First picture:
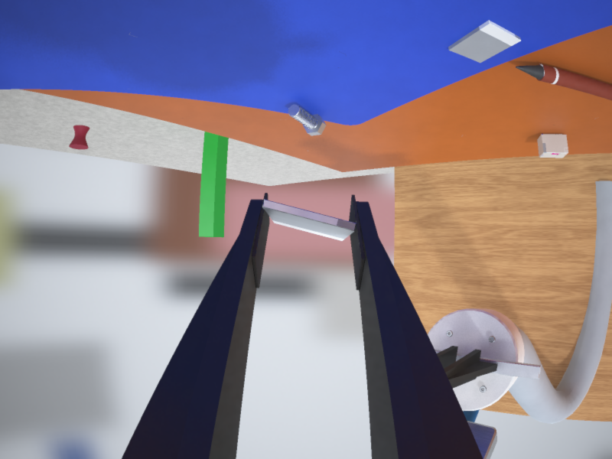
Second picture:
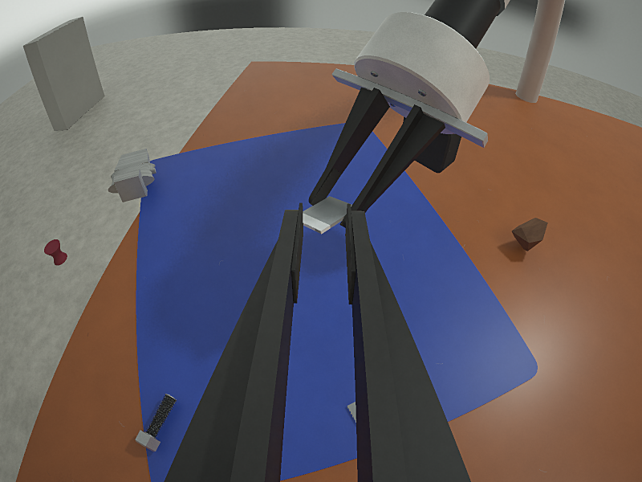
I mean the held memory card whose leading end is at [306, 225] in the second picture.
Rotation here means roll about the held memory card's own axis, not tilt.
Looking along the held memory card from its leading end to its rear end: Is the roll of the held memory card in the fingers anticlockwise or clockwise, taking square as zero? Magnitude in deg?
Anticlockwise, 14°
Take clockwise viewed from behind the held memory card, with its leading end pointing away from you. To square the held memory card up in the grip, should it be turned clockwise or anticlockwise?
Anticlockwise
